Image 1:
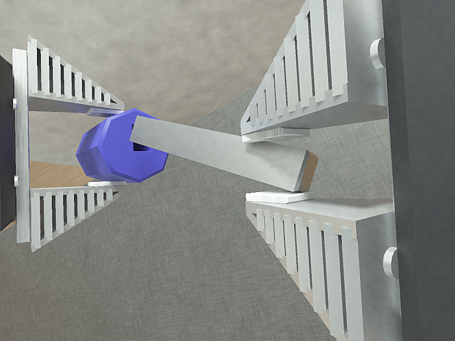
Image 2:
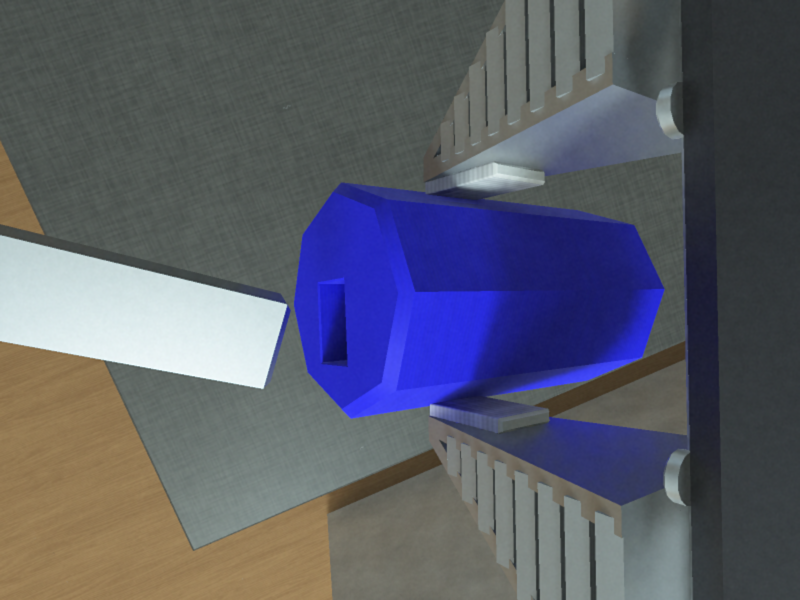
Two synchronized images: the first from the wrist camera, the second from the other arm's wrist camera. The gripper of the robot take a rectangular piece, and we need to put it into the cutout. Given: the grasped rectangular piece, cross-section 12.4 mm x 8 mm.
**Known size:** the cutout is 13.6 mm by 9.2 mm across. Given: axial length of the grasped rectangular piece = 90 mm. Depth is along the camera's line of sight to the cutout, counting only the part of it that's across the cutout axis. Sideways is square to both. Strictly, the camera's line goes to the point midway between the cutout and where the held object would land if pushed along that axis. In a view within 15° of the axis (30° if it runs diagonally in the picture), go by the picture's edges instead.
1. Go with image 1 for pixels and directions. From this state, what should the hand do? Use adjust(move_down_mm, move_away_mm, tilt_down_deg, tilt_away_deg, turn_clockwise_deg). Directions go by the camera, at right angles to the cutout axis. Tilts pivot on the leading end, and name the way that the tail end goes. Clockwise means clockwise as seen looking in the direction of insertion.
adjust(3.9, 4.1, -19, -6, -16)
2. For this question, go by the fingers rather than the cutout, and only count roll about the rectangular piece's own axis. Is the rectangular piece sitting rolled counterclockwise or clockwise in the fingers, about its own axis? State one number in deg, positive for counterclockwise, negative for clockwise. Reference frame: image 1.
-14.7
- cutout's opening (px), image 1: (141, 138)
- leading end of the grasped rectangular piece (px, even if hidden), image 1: (139, 130)
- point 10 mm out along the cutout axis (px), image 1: (148, 135)
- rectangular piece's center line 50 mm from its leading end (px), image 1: (211, 148)
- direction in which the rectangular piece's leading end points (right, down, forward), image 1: [-0.72, -0.22, 0.65]
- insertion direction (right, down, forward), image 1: [-0.58, 0.03, 0.82]
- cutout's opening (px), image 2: (331, 322)
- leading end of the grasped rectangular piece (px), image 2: (278, 340)
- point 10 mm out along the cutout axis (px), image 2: (274, 325)
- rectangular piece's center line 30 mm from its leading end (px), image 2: (44, 290)
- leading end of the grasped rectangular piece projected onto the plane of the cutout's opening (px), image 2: (347, 336)
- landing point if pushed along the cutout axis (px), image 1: (131, 133)
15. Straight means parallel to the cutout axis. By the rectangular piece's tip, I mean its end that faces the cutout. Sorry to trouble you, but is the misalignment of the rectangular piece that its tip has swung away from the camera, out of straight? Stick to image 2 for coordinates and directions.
No
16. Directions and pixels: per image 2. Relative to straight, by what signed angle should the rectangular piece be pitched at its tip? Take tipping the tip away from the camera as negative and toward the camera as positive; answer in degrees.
-11.6°
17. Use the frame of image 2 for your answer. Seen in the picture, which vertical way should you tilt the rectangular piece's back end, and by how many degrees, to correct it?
Down, 15.7°
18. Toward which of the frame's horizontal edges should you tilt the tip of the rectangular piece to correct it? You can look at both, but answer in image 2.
Toward the top edge
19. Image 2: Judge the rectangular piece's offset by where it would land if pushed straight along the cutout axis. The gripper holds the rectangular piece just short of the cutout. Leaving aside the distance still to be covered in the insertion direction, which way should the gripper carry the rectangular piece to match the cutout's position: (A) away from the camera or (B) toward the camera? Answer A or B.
A
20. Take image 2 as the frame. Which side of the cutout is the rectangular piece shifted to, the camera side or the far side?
The camera side, 5.2 mm.
